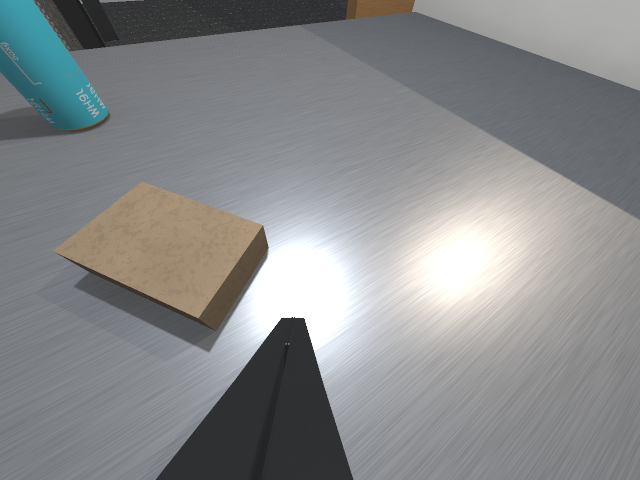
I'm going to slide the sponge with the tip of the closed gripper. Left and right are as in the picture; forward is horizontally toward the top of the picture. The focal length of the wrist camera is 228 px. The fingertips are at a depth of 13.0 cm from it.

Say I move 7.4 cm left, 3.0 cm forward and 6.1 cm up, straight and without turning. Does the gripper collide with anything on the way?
No.
